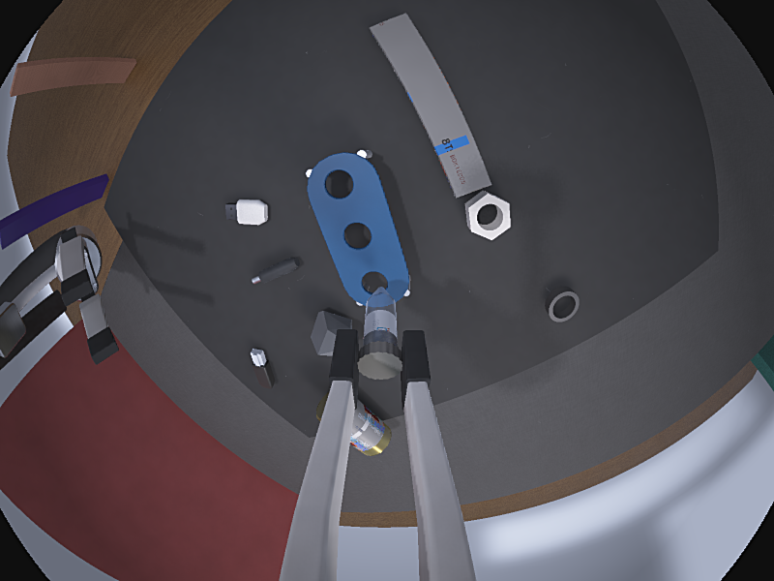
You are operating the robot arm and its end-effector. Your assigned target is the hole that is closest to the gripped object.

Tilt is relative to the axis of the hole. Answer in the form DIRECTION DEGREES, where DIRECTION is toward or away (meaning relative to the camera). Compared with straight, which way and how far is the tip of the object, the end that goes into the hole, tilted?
toward 6
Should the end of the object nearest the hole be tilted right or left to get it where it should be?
right
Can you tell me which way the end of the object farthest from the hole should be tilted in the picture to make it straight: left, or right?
Left
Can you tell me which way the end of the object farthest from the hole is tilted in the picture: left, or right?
Right
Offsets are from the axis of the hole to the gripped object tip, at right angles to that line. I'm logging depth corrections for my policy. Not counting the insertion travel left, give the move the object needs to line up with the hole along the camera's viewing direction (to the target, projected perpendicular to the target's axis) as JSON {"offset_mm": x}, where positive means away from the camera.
{"offset_mm": 3.6}
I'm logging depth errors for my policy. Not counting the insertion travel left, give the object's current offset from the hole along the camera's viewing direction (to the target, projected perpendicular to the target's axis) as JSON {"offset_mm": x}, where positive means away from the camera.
{"offset_mm": -3.6}
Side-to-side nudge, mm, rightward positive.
-5.0 mm
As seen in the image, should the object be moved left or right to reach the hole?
Left
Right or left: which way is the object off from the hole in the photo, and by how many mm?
Right, 5.0 mm
